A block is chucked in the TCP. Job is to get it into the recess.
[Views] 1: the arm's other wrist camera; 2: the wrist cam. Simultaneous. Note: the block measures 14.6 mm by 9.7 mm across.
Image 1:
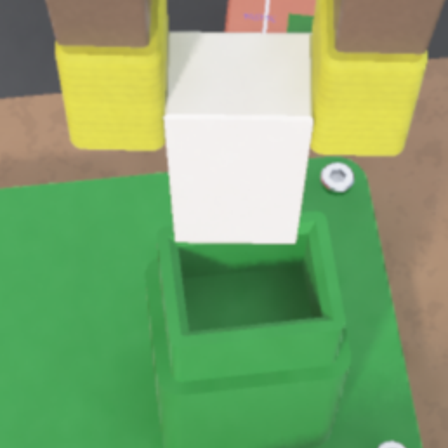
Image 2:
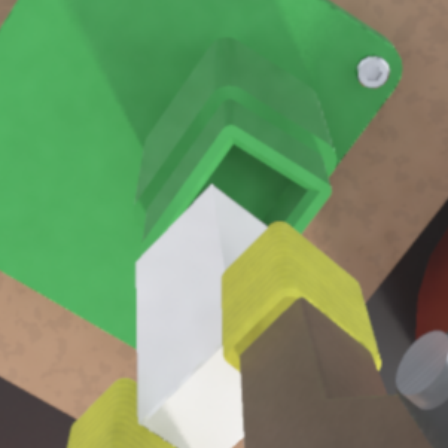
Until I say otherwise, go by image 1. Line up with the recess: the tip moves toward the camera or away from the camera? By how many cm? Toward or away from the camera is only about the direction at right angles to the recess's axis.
toward, 0.43 cm
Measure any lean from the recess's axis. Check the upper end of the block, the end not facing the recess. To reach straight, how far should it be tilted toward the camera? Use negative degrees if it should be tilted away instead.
-7°
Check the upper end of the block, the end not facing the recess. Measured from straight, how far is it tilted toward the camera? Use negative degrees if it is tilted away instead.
7°
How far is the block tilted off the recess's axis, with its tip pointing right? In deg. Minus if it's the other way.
+1
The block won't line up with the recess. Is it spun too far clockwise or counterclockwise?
It's spun 8° too far clockwise.
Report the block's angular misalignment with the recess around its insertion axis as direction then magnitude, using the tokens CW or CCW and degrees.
CW 8
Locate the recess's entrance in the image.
(249, 277)
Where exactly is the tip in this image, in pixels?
(235, 207)
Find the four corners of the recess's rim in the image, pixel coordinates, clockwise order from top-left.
(177, 242), (308, 229), (323, 313), (188, 327)
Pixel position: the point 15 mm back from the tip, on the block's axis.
(237, 147)
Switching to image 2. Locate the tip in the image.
(201, 243)
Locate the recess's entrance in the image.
(236, 218)
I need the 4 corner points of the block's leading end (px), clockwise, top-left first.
(211, 183), (267, 225), (192, 300), (136, 260)
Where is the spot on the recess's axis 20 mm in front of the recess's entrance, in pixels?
(240, 292)
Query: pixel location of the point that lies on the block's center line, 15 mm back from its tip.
(210, 313)
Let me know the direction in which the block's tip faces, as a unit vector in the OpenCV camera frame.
[-0.08, -0.34, 0.94]
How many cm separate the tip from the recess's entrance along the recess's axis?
0.98 cm
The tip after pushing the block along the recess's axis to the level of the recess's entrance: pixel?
(202, 210)
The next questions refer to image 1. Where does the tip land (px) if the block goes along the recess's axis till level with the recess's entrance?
(233, 247)
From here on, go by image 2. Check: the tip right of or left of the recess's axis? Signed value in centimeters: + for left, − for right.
+0.47
